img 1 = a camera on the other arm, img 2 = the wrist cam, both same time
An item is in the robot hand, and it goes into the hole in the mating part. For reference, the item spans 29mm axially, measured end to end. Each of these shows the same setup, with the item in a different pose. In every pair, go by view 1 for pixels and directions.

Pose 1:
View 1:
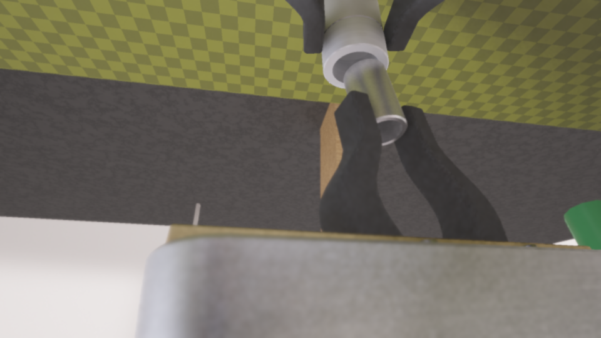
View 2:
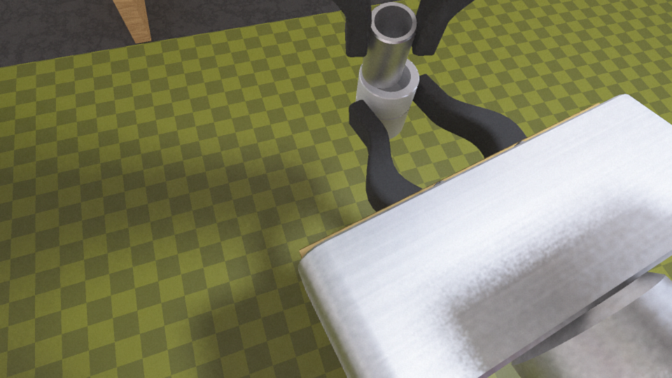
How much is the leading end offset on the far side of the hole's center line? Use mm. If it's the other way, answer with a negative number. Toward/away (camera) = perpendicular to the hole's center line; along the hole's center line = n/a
2.1
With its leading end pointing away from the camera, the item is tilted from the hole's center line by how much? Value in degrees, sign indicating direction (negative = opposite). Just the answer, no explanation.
6

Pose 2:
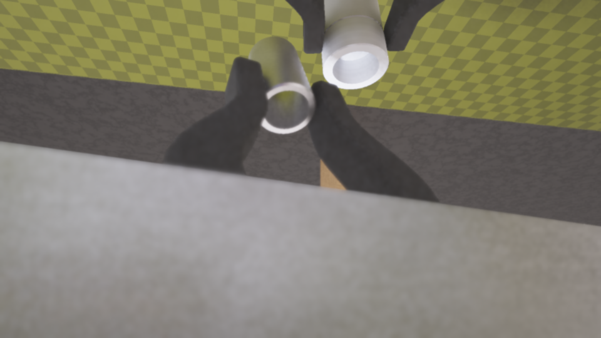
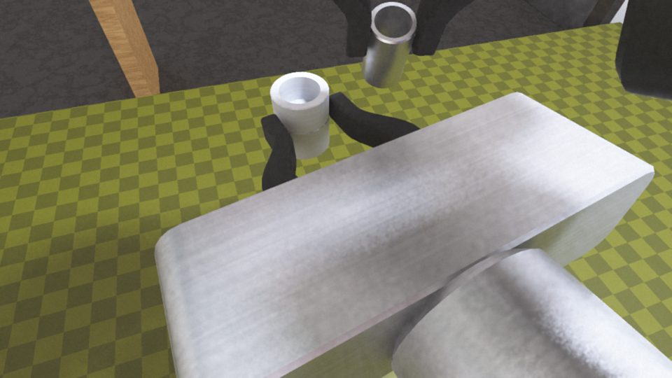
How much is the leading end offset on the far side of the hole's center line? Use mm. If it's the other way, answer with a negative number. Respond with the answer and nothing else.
-18.7
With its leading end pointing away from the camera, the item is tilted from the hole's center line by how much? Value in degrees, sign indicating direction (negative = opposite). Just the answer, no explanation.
19
